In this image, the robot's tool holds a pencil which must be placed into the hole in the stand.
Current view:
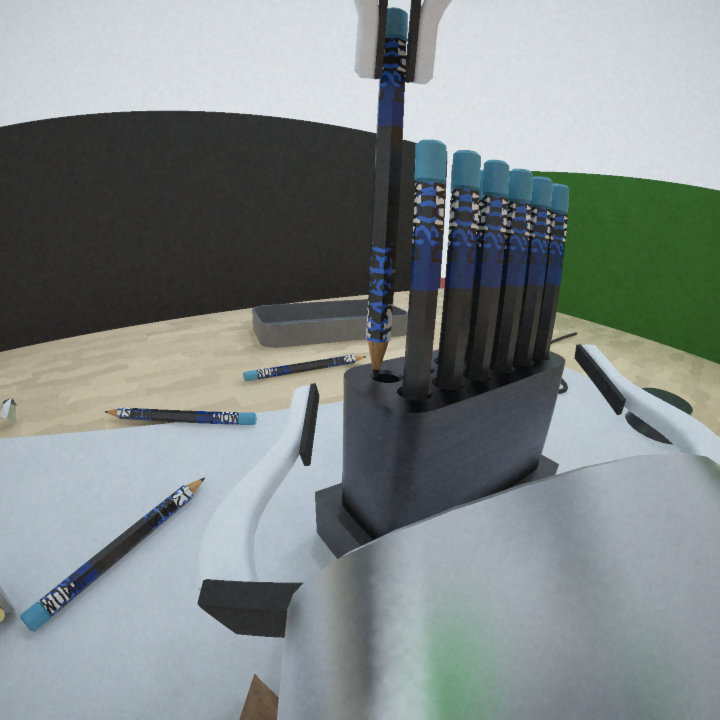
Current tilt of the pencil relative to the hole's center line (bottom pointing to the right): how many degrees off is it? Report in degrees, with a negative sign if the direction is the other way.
-0.7
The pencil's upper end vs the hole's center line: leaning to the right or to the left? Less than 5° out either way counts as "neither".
neither
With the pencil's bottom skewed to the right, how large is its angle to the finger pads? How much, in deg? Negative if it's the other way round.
-0.5
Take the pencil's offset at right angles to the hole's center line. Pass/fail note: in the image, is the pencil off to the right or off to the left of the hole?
Off to the left
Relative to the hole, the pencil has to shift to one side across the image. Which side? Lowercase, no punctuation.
right
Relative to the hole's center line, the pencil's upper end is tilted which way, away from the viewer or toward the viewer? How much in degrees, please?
toward, 1.1°
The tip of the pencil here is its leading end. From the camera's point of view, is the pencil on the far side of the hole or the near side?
The near side
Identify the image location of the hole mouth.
[386, 376]
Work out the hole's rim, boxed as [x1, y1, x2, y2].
[372, 371, 400, 381]
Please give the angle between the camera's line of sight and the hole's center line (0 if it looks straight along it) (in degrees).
67.4°
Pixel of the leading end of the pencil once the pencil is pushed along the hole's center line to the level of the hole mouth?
[375, 378]
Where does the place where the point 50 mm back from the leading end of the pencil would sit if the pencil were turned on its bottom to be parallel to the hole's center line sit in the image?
[383, 209]
